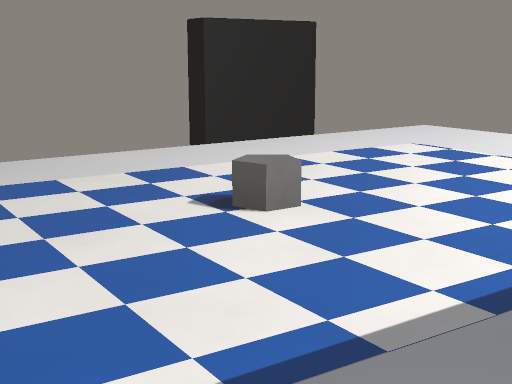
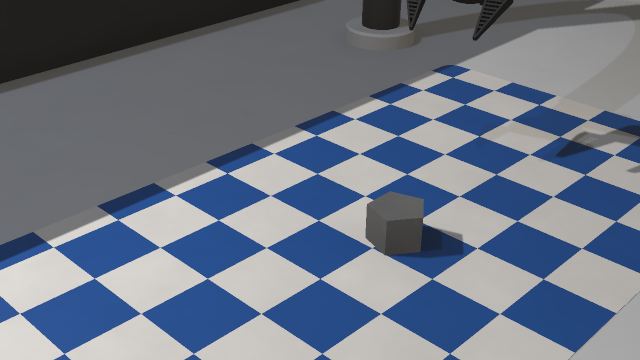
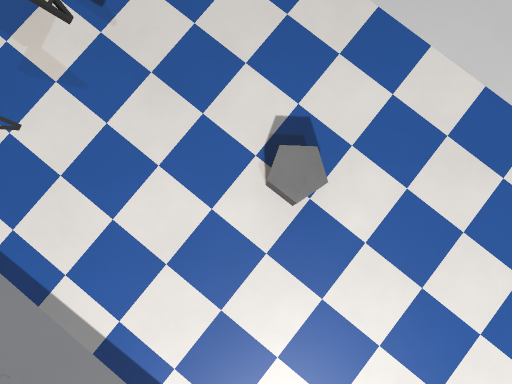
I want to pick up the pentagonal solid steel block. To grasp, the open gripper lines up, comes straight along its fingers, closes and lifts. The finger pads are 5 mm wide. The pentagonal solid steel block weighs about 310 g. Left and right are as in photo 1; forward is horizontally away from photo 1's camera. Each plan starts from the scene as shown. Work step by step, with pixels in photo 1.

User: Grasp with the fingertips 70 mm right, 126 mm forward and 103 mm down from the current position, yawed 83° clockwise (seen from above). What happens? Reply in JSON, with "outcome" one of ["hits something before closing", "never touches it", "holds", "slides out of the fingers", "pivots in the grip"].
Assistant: Open fingertips: [247, 174] and [287, 162]
Their height above the table: 22 mm
Way in: a finger hits the pentagonal solid steel block at [233, 159].
Answer: {"outcome": "hits something before closing"}

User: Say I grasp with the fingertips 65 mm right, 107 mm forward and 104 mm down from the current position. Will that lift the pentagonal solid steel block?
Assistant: Open fingertips: [231, 169] and [295, 179]
Their height above the table: 21 mm
Way in: clear.
The fingers overlap it by 15 mm from their tips.
Width at the pads: 35 mm
Once gripped, the pads press on it about 20° from head-on.
Weight: about 310 g
Center of mass: [266, 181]
The pads can hold that.
Answer: Yes.

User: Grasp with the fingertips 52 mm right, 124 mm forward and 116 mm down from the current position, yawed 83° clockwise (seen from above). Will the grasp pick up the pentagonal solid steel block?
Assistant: Open fingertips: [219, 195] and [262, 182]
Their height above the table: 8 mm
Way in: clear.
The fingers overlap it by 4 mm from their tips.
They only catch its edge, so the first finger pushes it aside.
Answer: No
